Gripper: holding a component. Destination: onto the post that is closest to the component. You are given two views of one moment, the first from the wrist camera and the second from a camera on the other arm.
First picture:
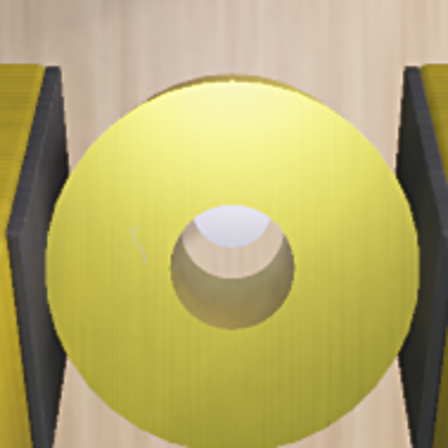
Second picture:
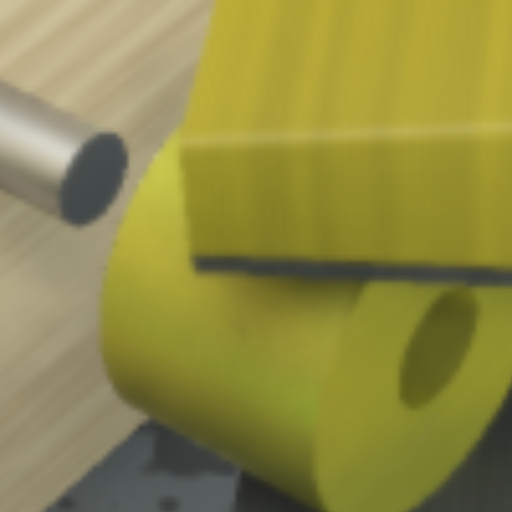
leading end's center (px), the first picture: [232, 227]
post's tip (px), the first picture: [232, 208]
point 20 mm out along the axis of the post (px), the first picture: [231, 243]
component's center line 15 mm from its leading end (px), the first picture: [232, 259]
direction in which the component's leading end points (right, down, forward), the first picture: [0.00, -0.01, 1.00]
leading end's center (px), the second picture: [222, 243]
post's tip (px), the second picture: [93, 179]
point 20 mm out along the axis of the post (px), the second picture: [309, 284]
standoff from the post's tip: 12 mm
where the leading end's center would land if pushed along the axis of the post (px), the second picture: [92, 180]
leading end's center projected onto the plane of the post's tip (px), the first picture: [232, 207]
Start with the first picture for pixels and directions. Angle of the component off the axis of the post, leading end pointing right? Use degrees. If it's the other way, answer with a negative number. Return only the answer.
0
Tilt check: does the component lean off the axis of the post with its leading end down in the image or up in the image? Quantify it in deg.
0°
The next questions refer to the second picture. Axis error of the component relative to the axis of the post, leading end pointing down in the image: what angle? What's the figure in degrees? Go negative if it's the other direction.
0
